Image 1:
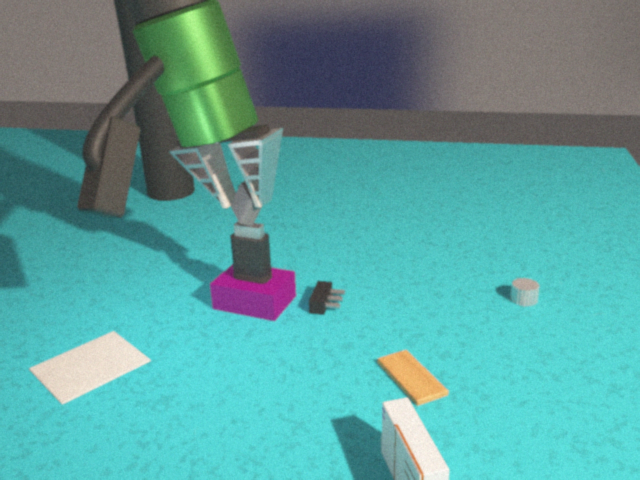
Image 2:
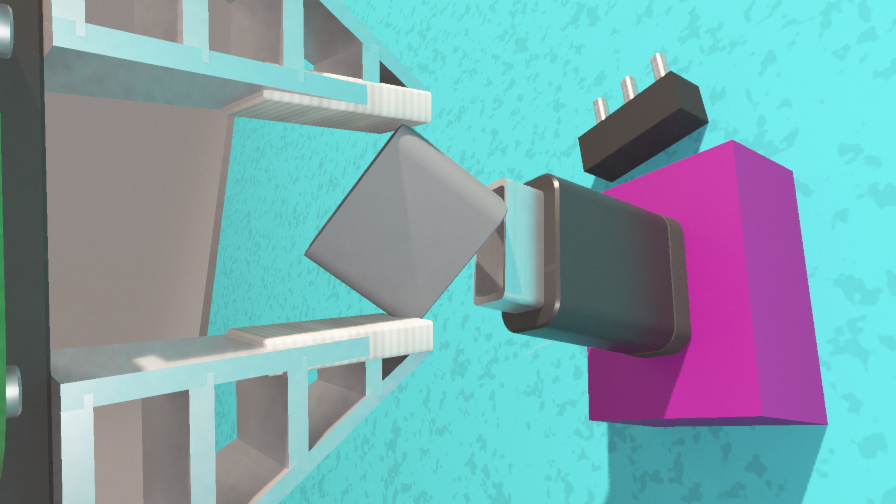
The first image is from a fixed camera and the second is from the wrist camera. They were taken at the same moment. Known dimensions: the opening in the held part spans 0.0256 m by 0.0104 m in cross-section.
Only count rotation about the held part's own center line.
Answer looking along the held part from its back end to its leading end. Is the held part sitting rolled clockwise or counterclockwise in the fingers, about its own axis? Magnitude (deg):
Clockwise, 19°
